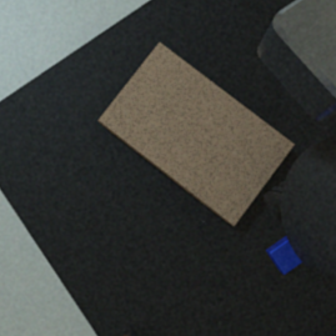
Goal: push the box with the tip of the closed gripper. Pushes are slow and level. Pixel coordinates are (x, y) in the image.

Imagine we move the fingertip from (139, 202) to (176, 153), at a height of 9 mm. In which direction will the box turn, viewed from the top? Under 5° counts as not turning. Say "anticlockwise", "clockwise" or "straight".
straight
